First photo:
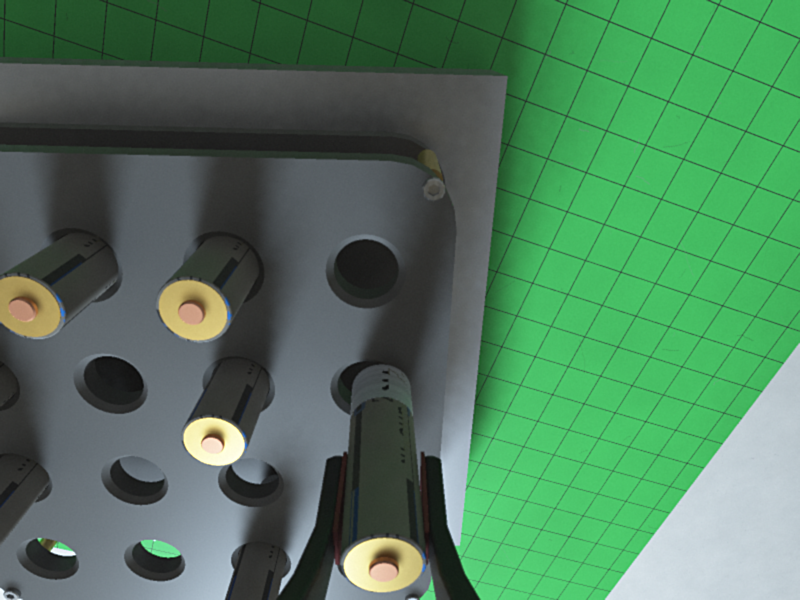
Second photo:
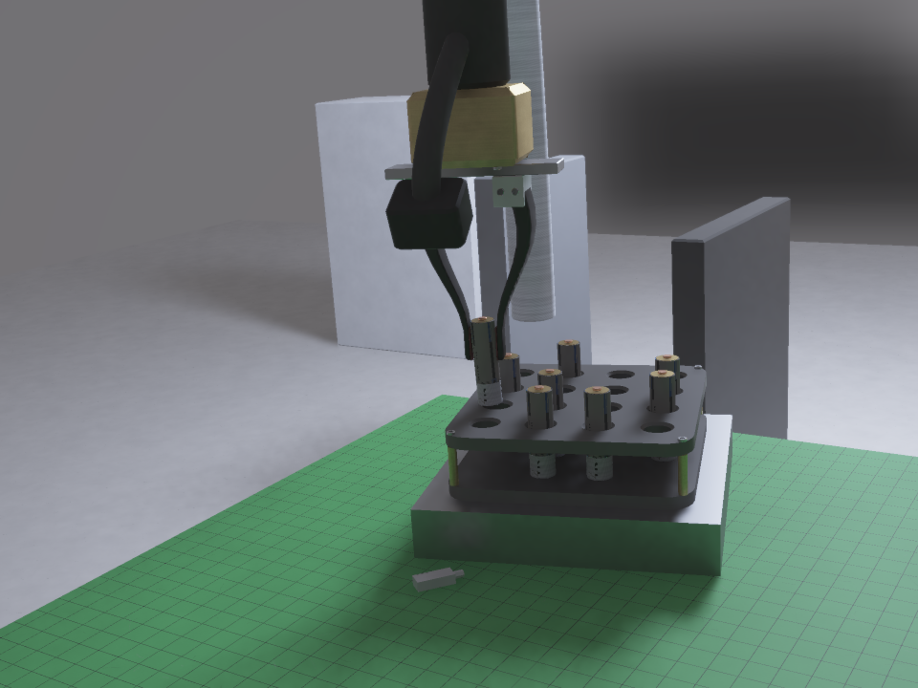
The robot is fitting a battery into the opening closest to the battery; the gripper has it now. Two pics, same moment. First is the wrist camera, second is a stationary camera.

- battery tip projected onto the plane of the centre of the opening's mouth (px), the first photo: (381, 384)
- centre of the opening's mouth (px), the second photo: (497, 404)
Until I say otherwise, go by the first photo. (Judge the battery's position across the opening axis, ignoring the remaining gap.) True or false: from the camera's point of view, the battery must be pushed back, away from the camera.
True
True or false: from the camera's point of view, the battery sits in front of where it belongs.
True
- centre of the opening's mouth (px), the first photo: (366, 389)
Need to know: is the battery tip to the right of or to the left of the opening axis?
right
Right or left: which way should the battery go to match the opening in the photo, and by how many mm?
Left, 3.7 mm
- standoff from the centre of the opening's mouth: 1.7 mm
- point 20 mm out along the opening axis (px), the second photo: (495, 371)
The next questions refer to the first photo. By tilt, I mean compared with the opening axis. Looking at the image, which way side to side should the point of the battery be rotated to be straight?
Right
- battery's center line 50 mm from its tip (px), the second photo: (482, 319)
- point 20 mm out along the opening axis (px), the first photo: (361, 443)
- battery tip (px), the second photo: (490, 402)
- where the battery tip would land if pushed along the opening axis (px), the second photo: (490, 405)
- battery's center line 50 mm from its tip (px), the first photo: (383, 565)
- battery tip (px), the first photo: (381, 388)
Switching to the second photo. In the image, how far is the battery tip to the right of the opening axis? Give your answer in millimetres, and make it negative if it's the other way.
-4.1
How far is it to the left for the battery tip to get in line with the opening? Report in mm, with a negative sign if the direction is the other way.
-4.1
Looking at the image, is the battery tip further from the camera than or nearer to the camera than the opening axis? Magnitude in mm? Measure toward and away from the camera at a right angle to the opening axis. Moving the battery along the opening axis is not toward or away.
nearer, 0.7 mm
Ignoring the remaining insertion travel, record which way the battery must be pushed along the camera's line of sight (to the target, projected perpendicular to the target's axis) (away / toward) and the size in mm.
Away, 0.7 mm
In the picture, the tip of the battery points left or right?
right
